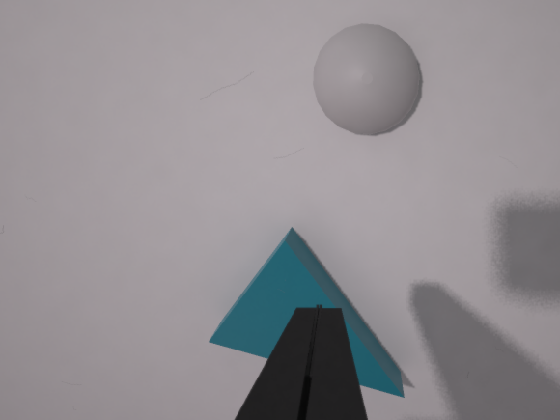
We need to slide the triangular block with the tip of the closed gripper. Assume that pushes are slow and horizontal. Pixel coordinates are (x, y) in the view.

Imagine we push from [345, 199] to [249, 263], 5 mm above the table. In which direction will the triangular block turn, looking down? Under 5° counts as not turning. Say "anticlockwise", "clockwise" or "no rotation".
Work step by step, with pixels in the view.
In the view, it goes mostly left.
The center of mass is at [303, 318]. Projected to the push's height, it's at [305, 312].
The push's line passes above the center of mass.
Pushing left, above the center of mass, turns it counterclockwise.
Answer: anticlockwise
